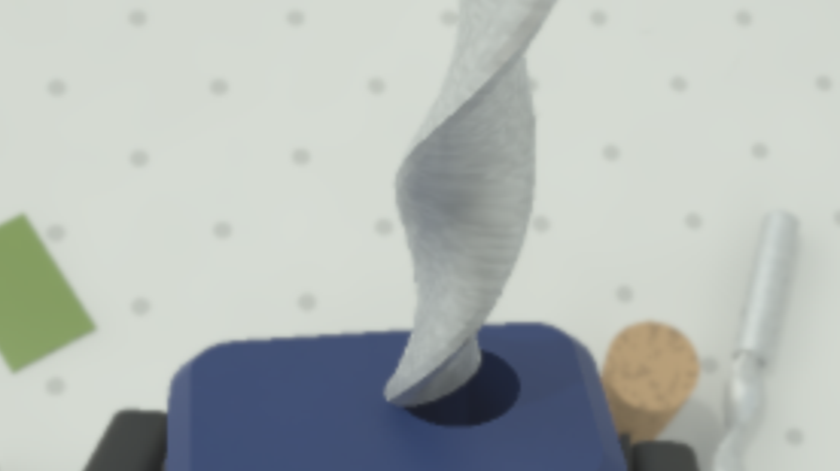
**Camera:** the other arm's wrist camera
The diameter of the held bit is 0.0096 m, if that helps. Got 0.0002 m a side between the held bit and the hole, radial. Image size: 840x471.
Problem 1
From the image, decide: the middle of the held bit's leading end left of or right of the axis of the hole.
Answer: Left
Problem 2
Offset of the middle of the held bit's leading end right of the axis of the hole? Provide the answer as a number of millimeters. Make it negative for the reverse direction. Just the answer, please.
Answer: -1.9
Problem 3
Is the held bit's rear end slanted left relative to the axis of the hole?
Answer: No
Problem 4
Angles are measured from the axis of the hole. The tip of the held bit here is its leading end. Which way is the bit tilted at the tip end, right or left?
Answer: Left
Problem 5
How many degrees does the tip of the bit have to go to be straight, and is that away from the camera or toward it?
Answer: 6°, toward the camera
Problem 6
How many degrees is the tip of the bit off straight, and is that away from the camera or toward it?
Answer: 6°, away from the camera
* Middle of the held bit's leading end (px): (433, 375)
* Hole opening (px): (457, 385)
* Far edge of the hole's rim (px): (456, 346)
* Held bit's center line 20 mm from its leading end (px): (468, 166)
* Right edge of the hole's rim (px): (520, 385)
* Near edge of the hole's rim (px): (458, 427)
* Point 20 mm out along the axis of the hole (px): (456, 160)
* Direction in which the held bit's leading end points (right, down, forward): [-0.19, 0.60, 0.78]
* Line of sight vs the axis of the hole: 50°
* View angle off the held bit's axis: 45°
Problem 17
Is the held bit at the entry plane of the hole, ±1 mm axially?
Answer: Yes
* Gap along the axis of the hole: 0.9 mm
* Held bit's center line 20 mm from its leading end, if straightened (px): (428, 146)
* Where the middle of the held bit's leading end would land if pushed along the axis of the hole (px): (433, 384)
